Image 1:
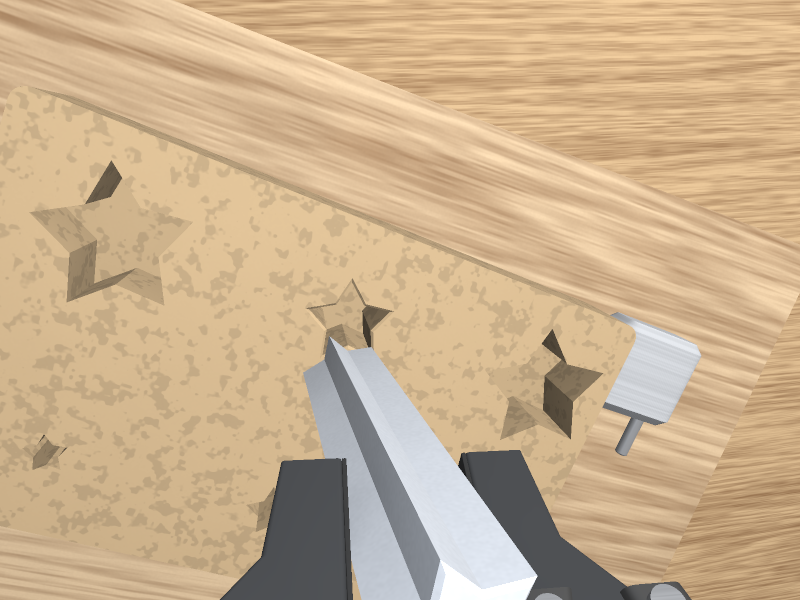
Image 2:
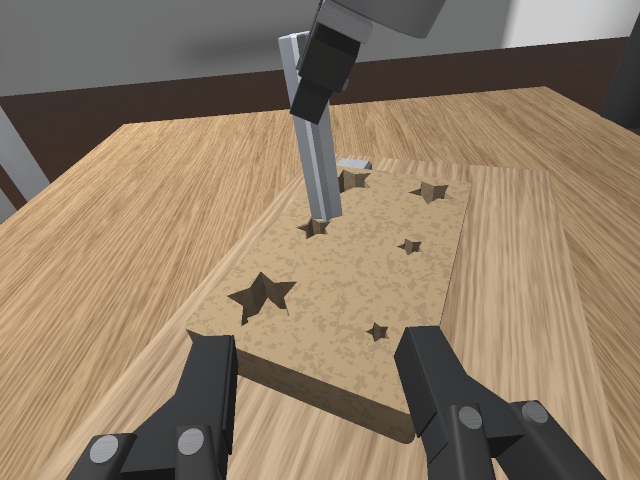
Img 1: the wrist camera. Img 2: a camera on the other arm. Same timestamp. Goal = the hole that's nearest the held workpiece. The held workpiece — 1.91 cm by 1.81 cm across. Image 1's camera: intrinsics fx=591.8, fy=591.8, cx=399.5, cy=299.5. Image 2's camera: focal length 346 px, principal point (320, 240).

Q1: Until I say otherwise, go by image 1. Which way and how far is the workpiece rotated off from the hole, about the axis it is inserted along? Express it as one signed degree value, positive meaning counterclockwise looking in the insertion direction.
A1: +21°

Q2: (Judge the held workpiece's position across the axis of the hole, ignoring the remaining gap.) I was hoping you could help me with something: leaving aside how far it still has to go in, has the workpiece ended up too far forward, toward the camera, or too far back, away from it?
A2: back

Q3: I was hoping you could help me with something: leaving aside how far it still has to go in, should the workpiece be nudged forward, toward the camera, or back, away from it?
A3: forward

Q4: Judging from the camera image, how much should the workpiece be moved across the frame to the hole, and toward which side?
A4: 5.4 mm toward the right

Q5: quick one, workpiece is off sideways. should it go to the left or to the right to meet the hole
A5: to the right

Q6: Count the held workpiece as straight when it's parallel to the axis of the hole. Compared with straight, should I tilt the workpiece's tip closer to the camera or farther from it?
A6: Closer to the camera.

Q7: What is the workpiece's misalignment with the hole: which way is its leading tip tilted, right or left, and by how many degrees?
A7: Left, 4 degrees

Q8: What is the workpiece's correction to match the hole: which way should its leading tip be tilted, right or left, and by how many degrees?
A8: Right, 4 degrees

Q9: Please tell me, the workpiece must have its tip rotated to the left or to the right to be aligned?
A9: To the right.
